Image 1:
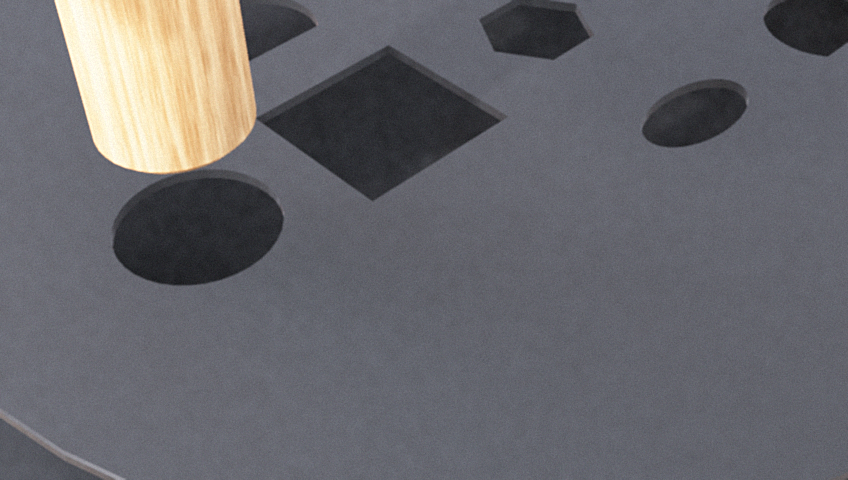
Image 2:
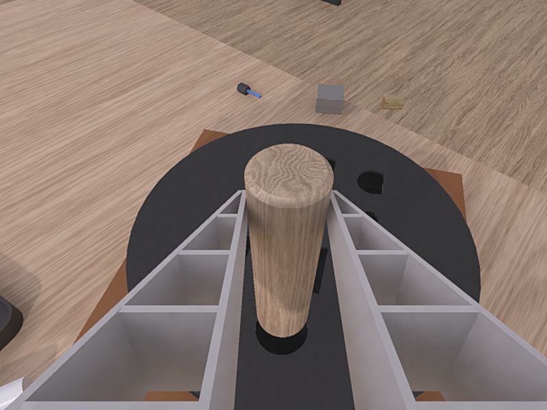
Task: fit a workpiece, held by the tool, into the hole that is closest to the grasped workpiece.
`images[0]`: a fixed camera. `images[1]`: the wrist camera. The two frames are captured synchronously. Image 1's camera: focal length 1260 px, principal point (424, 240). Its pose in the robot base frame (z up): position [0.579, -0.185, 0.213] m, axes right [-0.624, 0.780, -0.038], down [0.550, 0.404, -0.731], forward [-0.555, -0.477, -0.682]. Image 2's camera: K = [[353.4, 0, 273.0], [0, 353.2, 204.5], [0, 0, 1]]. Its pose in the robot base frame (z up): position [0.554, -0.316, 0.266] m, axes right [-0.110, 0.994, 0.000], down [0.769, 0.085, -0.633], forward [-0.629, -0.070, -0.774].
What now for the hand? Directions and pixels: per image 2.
It's lined up and straight, so push it straight in.
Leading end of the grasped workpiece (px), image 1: (177, 129)
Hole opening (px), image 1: (197, 224)
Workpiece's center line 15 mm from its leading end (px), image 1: (160, 51)
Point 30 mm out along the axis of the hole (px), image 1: (166, 81)
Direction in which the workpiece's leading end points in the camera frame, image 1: [0.04, 0.73, 0.68]
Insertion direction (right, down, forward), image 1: [0.04, 0.73, 0.68]
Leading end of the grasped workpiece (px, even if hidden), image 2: (282, 313)
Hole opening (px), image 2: (281, 327)
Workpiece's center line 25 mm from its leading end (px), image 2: (283, 291)
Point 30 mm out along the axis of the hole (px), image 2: (282, 305)
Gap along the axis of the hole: 20.5 mm
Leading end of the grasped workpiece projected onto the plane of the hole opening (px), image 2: (281, 327)
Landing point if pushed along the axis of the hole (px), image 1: (197, 224)
